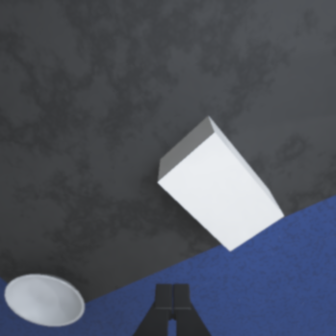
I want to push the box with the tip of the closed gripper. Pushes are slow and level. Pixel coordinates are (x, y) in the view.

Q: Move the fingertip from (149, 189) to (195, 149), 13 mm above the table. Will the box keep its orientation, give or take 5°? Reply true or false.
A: false
